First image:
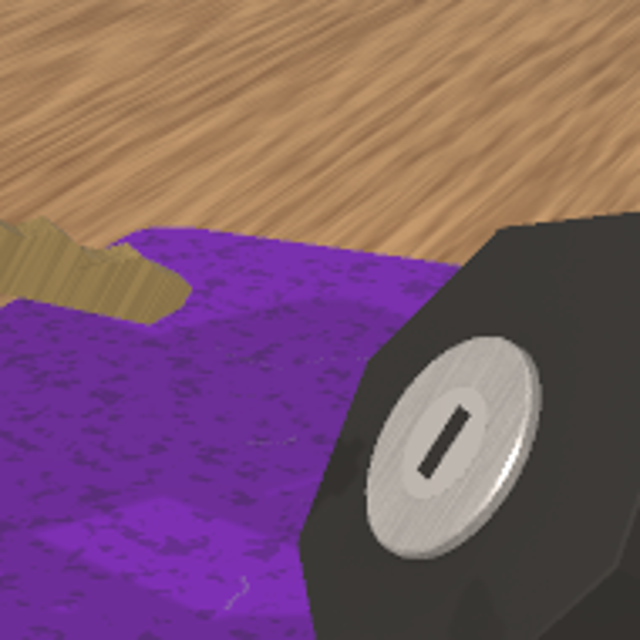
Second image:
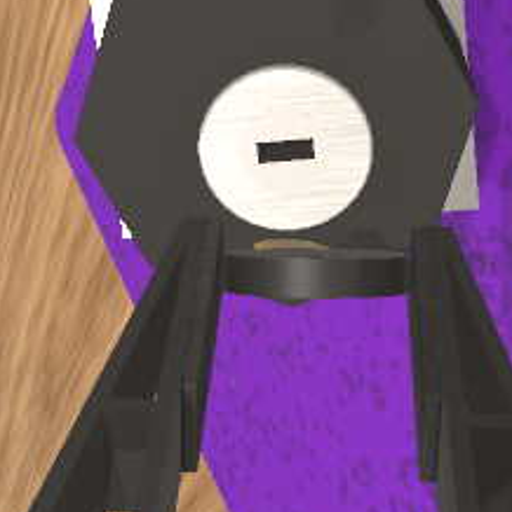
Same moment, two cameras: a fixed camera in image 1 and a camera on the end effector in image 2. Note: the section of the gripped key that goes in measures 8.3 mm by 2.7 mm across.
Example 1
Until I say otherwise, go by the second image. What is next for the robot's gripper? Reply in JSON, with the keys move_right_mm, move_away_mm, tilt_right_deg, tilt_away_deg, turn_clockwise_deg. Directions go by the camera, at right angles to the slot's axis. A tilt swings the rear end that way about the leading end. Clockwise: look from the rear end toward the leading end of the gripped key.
{"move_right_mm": 0.5, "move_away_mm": 1.3, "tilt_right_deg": -6, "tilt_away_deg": 23, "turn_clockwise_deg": -7}
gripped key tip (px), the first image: [180, 290]
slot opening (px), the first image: [443, 442]
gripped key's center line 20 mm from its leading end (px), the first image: [43, 259]
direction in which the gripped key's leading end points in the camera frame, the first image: [0.70, 0.15, 0.70]
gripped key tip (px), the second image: [274, 250]
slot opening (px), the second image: [285, 150]
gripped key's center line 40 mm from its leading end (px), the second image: [315, 271]
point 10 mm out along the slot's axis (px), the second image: [283, 174]
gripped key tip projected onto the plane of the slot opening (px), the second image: [283, 143]
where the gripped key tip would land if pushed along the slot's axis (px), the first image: [449, 445]
